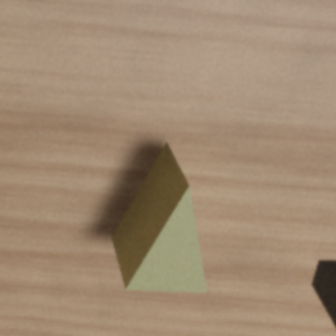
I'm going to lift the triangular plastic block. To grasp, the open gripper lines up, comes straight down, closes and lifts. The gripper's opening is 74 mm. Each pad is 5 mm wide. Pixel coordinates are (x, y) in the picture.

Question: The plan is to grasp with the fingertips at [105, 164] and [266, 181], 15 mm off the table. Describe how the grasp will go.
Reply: It's held firmly, and lifts cleanly.
